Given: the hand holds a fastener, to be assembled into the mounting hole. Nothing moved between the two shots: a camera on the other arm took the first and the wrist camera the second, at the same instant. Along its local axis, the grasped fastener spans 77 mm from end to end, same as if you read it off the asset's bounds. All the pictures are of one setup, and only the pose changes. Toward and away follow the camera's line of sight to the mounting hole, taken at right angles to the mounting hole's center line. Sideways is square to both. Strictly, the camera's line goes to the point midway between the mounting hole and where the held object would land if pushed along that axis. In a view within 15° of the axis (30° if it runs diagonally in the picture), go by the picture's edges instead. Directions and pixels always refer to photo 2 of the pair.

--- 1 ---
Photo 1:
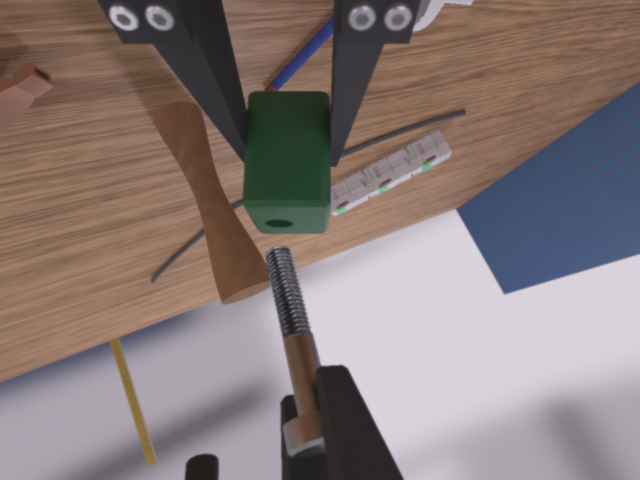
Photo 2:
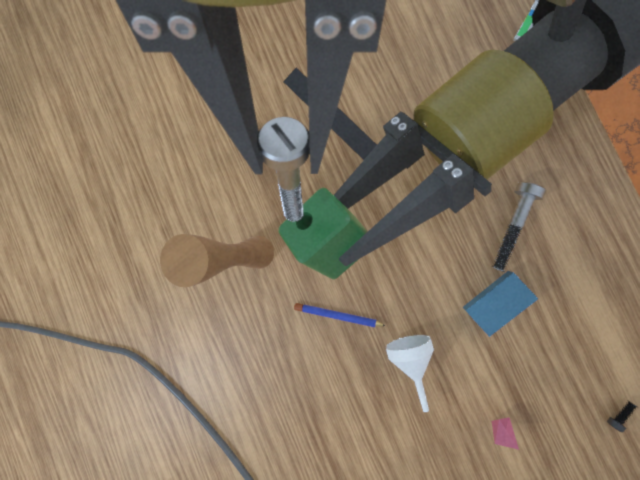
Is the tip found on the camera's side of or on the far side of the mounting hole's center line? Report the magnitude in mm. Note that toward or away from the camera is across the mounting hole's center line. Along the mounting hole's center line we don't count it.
0.0 mm
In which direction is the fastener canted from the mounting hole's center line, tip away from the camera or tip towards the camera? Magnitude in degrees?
21° away
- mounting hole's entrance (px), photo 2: (304, 220)
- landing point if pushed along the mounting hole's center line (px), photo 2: (304, 220)

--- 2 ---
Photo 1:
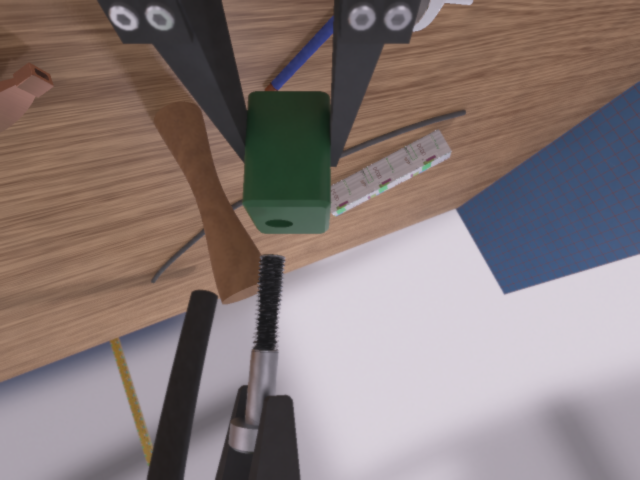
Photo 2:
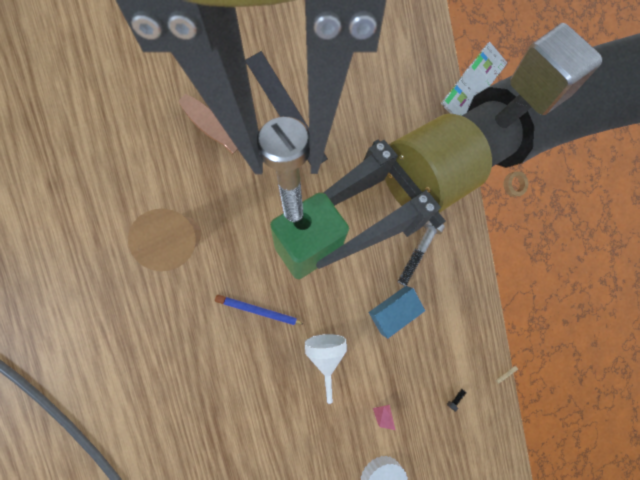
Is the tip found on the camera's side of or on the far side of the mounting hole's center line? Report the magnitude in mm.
0.2 mm to the camera's side
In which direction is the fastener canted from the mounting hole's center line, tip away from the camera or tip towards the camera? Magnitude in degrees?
2° towards
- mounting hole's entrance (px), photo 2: (302, 221)
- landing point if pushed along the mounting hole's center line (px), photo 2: (293, 221)
